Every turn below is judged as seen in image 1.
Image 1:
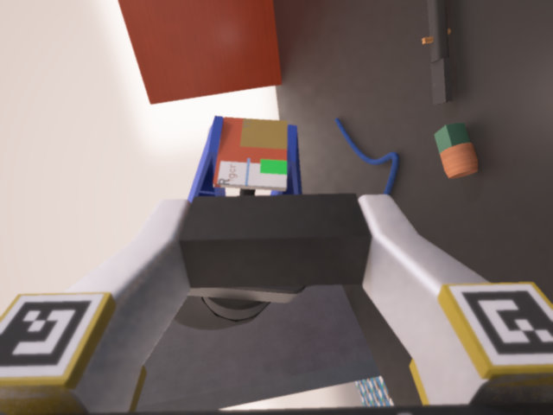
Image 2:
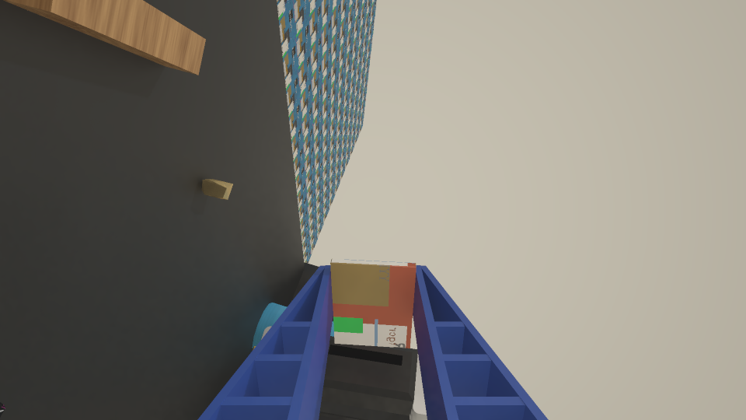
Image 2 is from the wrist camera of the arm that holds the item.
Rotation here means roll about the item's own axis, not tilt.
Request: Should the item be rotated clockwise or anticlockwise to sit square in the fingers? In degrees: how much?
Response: 4° clockwise

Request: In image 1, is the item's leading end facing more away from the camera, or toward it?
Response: toward
